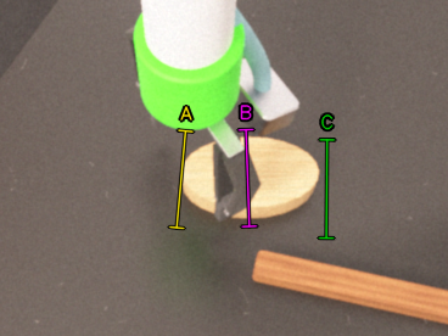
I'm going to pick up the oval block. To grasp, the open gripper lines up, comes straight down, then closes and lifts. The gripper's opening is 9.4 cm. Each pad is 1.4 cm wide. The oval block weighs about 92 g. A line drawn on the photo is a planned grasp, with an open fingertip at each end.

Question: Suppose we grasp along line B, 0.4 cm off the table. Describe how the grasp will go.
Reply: It's held firmly, and lifts cleanly.
